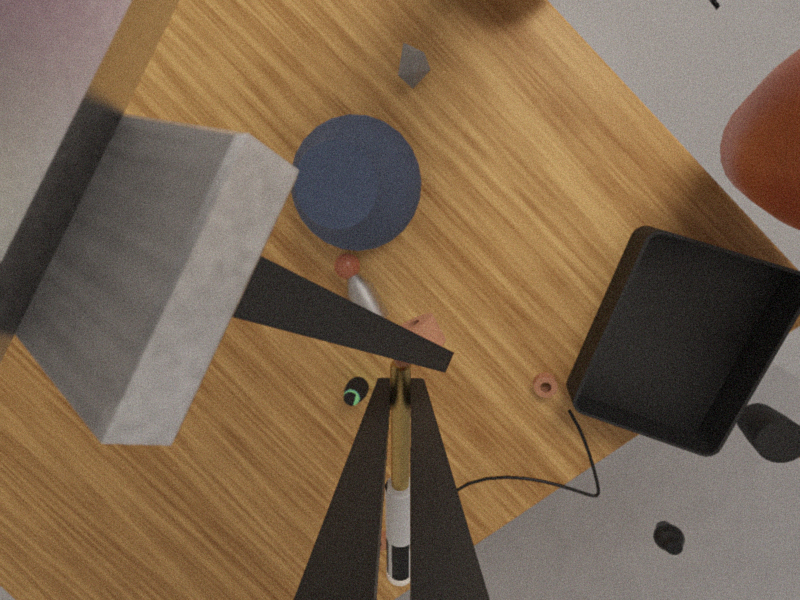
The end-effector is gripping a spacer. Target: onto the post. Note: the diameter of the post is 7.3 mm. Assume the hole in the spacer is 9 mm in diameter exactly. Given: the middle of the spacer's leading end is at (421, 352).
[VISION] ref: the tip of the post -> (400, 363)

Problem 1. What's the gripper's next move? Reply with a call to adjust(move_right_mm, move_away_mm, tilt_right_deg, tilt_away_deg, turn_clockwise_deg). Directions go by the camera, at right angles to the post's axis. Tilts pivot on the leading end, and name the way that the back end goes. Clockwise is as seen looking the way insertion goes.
adjust(-7.0, 3.1, 29, -18, 0)
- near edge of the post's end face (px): (400, 368)
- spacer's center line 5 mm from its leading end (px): (414, 339)
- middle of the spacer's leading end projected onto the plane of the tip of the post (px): (420, 368)
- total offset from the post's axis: 8 mm
